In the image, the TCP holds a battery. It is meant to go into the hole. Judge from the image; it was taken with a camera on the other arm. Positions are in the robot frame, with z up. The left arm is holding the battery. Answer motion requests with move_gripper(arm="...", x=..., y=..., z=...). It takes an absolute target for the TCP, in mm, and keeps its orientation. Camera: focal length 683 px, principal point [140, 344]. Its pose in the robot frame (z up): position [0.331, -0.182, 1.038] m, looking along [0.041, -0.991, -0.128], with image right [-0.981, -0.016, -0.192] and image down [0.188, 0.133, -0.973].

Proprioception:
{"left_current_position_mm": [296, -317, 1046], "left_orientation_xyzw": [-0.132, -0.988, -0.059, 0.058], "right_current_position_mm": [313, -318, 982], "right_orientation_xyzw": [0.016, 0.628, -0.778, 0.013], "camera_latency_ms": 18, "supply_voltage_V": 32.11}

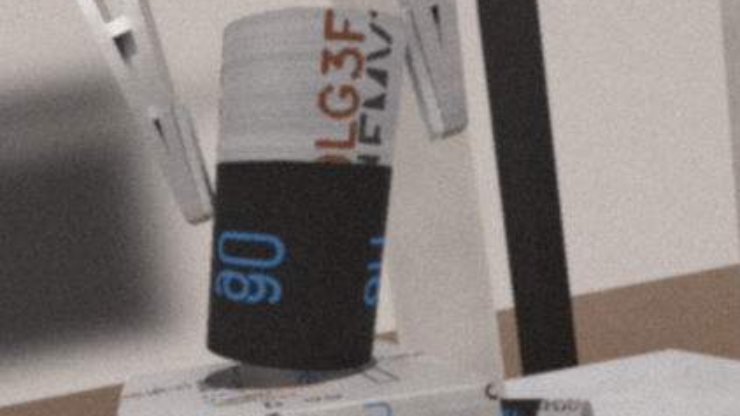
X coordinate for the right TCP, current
313 mm

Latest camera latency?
18 ms
